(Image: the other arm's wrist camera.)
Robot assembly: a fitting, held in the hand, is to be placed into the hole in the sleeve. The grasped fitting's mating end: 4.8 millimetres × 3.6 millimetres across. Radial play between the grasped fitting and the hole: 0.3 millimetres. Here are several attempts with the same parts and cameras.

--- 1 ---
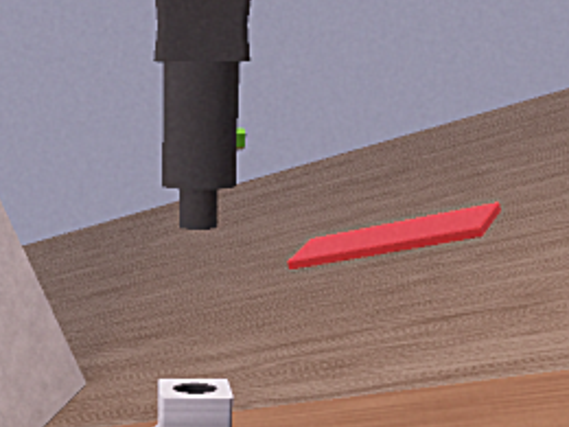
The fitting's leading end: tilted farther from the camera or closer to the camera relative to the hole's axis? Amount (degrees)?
0 degrees
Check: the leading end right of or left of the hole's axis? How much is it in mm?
0 mm

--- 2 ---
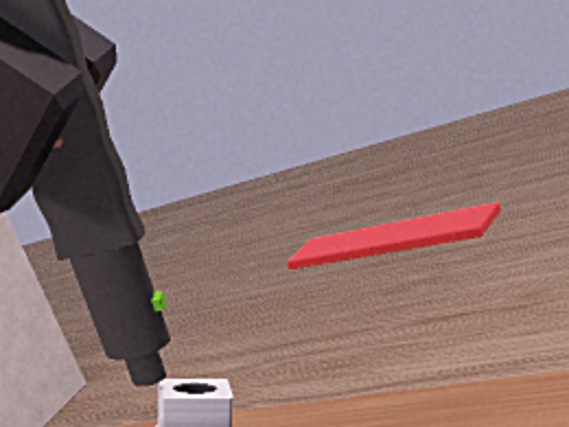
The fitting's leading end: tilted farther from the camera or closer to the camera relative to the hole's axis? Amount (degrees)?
Farther, 9 degrees
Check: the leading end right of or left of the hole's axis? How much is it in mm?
Left, 6 mm

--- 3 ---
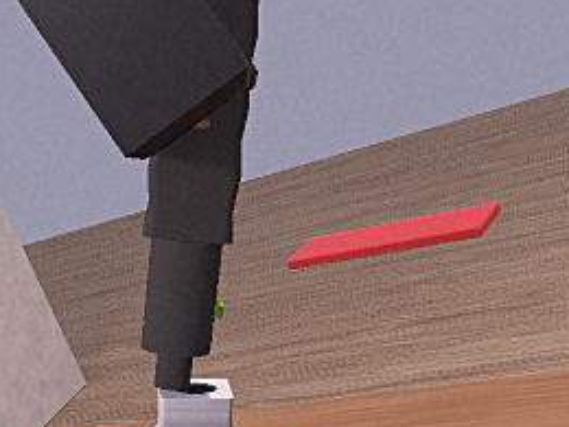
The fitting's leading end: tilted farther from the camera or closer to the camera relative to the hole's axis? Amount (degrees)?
Closer, 1 degree
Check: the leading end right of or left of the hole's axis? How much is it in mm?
Left, 3 mm

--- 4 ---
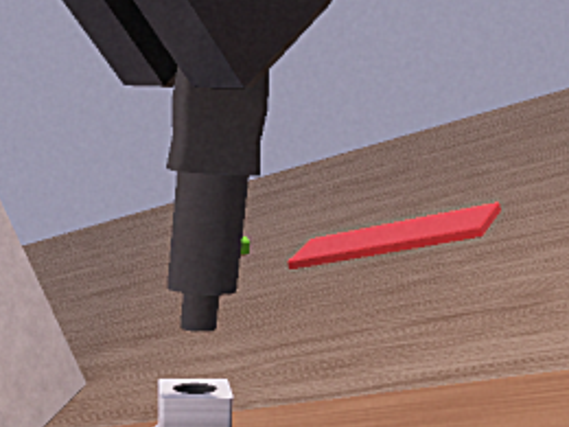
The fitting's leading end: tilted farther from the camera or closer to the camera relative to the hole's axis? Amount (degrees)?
Closer, 1 degree
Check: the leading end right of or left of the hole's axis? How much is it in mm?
0 mm

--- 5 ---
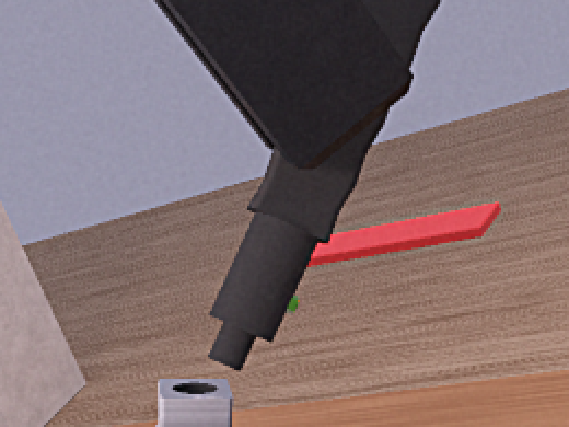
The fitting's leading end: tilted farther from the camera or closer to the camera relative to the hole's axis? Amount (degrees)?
Closer, 14 degrees
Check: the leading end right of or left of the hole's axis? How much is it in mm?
Right, 4 mm
